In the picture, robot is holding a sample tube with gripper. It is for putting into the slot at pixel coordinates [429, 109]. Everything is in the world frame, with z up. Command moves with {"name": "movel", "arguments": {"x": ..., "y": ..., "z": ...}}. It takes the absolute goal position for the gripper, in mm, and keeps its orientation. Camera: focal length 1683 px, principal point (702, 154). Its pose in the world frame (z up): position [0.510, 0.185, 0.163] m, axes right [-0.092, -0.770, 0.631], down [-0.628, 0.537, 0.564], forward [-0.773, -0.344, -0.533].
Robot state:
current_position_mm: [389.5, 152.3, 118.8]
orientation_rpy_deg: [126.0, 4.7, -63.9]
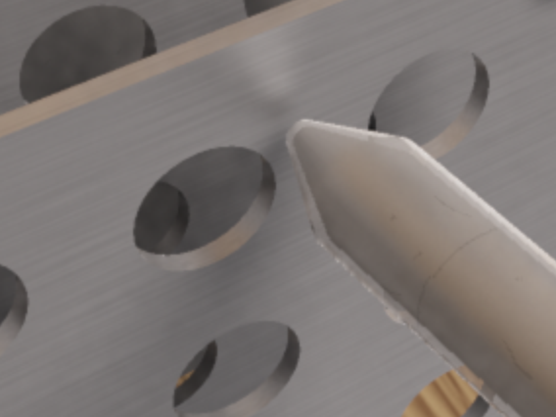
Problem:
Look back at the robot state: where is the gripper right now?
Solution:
[389.5, 152.3, 118.8]
